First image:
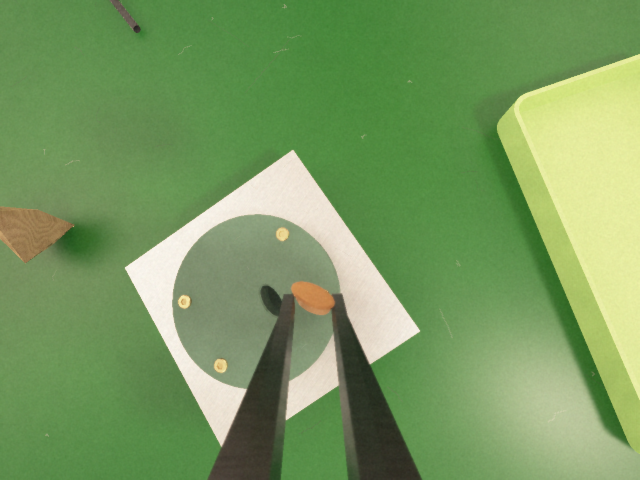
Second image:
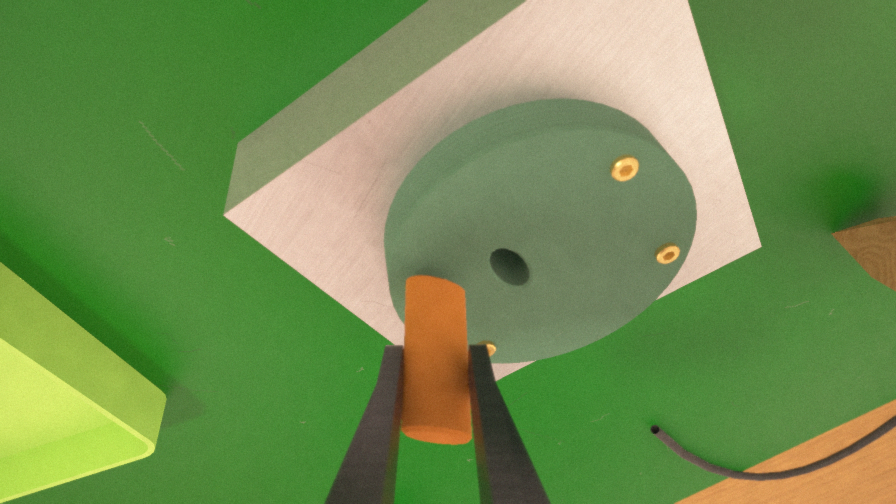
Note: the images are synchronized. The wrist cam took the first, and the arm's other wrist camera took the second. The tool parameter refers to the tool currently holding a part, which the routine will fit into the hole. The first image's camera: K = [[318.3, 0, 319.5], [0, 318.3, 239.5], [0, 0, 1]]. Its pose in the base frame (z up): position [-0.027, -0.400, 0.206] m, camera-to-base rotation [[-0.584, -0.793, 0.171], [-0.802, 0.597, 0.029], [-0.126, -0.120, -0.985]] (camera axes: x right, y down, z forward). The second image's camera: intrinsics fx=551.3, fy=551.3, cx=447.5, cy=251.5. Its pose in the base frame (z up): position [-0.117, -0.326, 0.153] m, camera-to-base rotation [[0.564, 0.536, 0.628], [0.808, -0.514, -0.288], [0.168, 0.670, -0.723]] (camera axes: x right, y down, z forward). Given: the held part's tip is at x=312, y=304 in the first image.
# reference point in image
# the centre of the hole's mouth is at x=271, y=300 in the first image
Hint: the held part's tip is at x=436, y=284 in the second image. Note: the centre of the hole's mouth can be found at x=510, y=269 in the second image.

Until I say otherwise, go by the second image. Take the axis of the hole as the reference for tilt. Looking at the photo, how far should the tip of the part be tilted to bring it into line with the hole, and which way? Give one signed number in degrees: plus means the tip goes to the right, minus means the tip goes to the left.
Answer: -10°
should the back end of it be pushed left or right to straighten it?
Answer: right
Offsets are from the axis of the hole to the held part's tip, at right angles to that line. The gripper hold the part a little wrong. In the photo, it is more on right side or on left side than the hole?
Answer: Left side
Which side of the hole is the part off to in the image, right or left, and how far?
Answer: Left, 20.2 mm
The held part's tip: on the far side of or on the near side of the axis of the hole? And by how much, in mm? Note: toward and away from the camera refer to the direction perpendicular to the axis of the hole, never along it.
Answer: Near side, 6.4 mm
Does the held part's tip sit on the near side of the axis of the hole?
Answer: Yes
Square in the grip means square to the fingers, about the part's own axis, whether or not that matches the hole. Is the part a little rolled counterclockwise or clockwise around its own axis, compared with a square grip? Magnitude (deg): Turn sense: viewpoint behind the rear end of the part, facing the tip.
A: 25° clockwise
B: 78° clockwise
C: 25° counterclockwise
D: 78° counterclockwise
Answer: A
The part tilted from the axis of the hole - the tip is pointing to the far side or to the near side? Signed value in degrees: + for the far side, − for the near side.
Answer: -7
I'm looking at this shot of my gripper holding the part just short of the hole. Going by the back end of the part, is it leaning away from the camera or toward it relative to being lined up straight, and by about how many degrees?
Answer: Away from the camera, 7°
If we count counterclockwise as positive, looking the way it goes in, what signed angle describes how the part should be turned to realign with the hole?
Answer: -32°
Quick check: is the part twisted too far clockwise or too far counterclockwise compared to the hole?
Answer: counterclockwise
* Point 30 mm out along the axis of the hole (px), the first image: x=251, y=305
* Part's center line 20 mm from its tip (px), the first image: x=312, y=300
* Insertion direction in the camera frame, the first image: [0.13, 0.12, 0.98]
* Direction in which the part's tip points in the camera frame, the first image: [-0.02, 0.28, 0.96]
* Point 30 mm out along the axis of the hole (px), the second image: x=543, y=358
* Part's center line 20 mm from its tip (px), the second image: x=436, y=352
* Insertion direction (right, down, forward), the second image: [-0.17, -0.67, 0.72]
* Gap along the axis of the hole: 3.6 mm
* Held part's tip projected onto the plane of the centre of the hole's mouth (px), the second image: x=433, y=274
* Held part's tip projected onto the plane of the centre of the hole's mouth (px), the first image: x=314, y=303
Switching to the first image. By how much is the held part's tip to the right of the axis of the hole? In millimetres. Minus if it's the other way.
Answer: 21.2
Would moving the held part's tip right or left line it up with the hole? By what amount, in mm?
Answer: Left, 21.2 mm
